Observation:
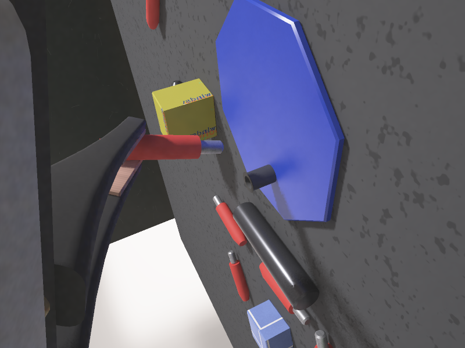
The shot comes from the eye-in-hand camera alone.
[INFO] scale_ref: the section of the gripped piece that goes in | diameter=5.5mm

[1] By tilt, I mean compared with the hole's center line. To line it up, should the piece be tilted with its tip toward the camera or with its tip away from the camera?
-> Tilt it 13° with its tip toward the camera.

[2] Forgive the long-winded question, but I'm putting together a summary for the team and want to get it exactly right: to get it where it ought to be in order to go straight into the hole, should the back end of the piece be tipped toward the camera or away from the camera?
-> Away

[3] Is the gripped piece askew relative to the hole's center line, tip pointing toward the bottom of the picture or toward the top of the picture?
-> Down

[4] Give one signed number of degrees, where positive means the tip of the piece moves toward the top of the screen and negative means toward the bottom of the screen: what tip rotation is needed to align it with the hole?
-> 16

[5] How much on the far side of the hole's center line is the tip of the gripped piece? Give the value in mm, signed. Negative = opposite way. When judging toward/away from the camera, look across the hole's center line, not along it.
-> -8.5

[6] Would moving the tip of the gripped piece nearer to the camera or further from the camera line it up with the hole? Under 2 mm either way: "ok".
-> Further

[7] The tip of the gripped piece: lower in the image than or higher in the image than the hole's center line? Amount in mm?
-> Higher, 18.3 mm

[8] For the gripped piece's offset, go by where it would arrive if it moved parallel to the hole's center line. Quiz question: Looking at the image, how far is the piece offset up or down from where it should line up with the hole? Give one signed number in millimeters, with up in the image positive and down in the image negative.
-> +18.3 mm

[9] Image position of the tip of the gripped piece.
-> (221, 147)

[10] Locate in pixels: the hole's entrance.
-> (248, 182)

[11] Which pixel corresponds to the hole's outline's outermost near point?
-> (250, 182)

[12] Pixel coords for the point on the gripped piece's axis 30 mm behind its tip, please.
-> (149, 147)

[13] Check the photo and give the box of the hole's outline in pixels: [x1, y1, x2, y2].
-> [244, 175, 251, 188]

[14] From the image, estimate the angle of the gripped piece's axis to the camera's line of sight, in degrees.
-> 64°

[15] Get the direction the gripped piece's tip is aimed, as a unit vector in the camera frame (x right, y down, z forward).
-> [0.88, -0.04, 0.46]

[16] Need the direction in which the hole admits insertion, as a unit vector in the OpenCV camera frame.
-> [0.90, -0.34, 0.28]

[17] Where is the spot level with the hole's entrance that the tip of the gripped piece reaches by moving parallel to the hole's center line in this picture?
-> (239, 140)

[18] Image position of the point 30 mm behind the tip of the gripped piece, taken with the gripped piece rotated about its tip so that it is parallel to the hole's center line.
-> (152, 171)
